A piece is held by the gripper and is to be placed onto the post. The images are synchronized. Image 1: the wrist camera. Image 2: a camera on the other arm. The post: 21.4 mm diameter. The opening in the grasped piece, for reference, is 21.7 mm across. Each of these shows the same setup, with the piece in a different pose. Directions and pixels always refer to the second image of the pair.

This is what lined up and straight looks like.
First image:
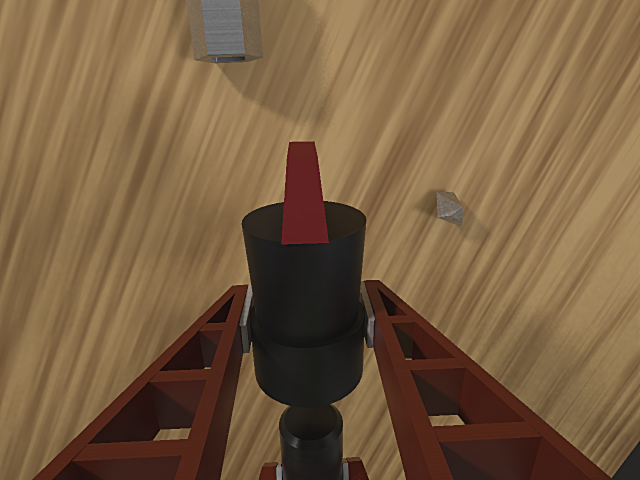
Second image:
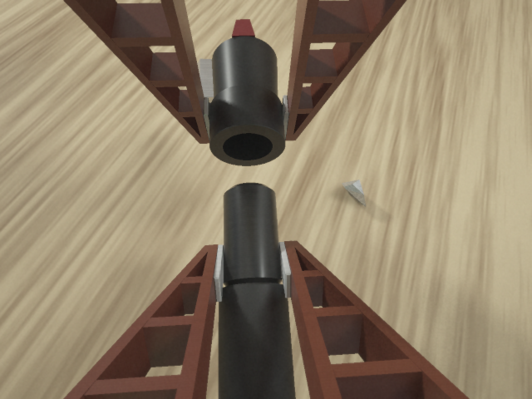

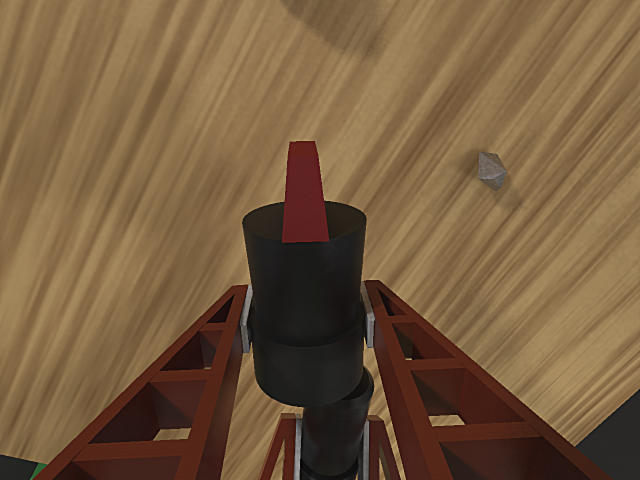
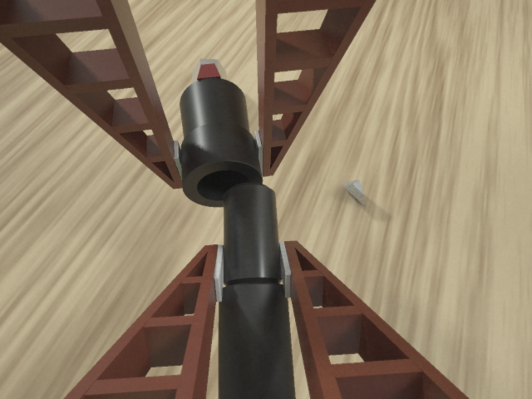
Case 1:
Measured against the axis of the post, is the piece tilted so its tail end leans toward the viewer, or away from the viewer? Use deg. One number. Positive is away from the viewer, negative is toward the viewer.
9
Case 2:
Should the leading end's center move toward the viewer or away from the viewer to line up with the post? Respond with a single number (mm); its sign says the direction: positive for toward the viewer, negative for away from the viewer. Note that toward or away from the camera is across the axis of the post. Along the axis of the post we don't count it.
1.0
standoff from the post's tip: 3.2 mm

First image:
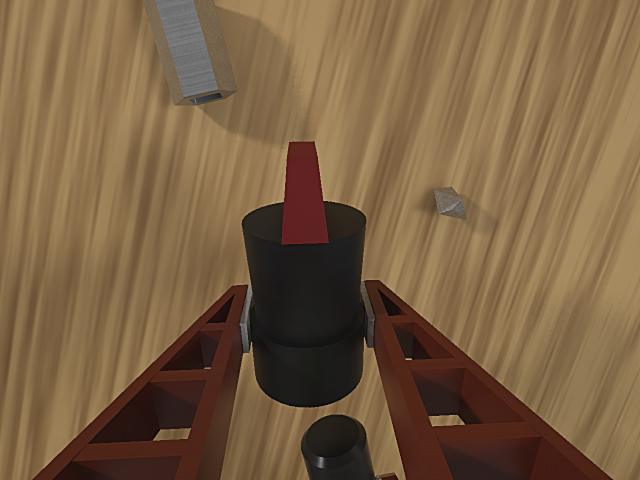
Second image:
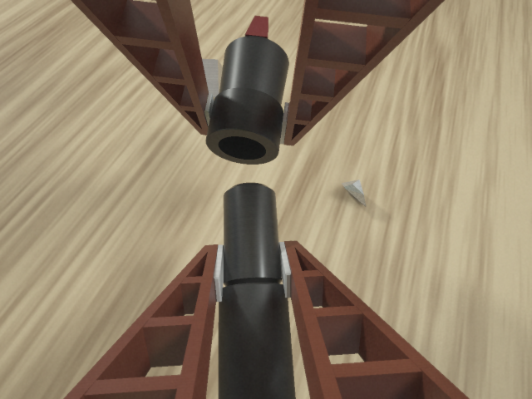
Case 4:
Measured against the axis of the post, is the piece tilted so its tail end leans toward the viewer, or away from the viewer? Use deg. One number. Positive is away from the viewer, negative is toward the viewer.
-5
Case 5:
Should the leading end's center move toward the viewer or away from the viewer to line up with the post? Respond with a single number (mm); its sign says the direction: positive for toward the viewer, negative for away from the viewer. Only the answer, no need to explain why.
4.2
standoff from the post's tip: 23.5 mm

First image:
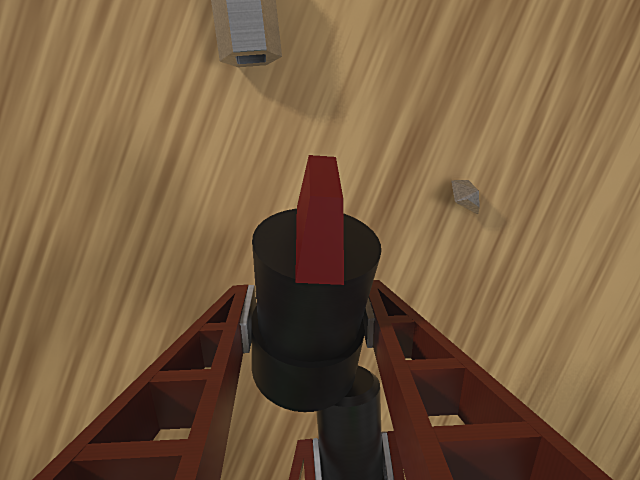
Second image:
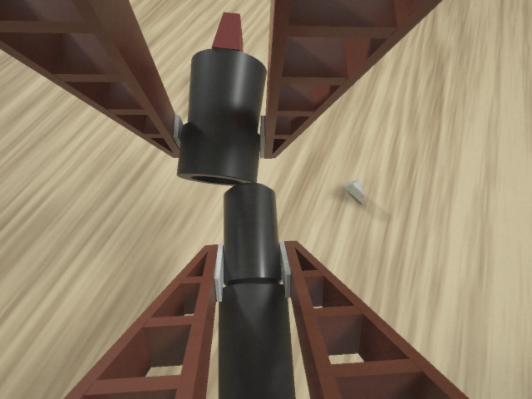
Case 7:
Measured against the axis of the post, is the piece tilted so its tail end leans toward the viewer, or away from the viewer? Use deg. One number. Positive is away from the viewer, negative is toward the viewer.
-20
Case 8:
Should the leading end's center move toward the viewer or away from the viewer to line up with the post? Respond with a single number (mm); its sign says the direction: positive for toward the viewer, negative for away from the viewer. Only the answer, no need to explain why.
1.6
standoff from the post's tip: 6.2 mm
